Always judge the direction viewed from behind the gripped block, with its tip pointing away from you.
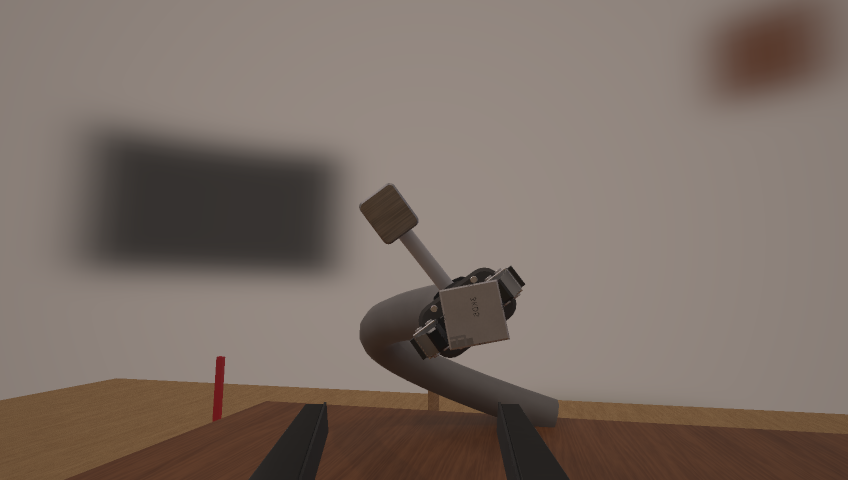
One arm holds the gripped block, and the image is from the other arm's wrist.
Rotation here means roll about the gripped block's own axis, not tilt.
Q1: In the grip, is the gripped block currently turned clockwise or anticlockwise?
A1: Anticlockwise
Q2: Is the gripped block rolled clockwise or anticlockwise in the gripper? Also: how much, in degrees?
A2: 25.4 deg anticlockwise
